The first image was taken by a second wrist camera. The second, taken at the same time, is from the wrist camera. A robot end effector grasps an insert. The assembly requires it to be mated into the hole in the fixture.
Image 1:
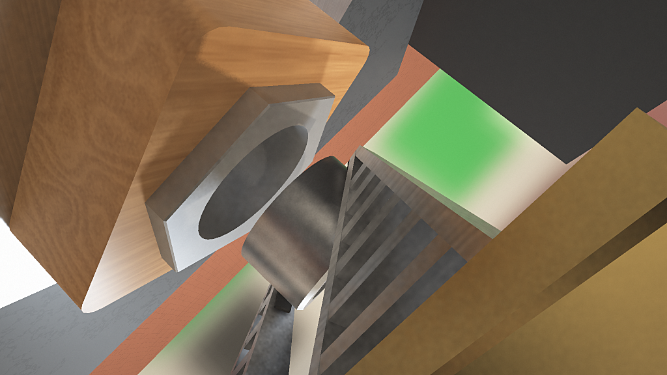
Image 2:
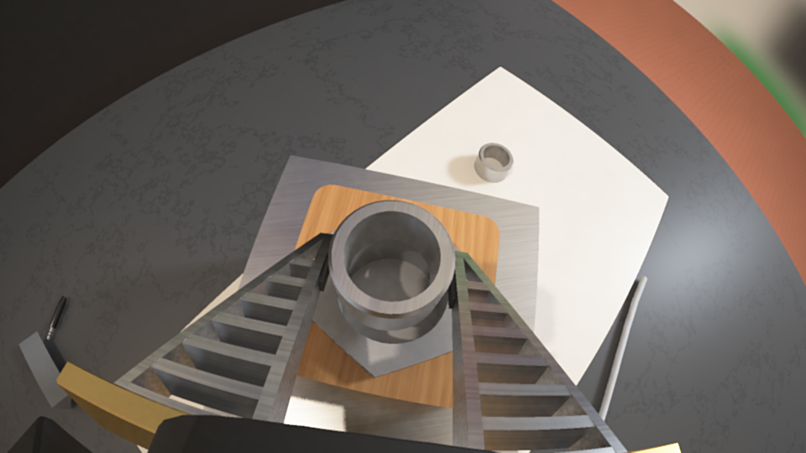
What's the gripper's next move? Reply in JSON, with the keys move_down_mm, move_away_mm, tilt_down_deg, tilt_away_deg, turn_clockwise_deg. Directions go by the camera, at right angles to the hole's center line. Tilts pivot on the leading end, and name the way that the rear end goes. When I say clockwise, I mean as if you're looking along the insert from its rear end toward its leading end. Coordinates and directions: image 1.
{"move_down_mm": 1.4, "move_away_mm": 1.1, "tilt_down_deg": 0, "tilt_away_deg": 0, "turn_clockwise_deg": 0}
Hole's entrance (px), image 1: [257, 184]
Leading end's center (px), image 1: [291, 207]
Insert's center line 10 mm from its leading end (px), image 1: [320, 234]
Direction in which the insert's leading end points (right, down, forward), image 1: [-0.74, -0.65, 0.18]
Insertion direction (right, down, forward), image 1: [-0.74, -0.65, 0.18]
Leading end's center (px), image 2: [389, 276]
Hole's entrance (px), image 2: [393, 287]
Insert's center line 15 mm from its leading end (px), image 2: [391, 260]
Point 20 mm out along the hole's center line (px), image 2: [396, 268]
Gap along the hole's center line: 11.2 mm
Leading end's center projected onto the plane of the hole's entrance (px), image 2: [387, 287]
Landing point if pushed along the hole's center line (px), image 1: [260, 179]
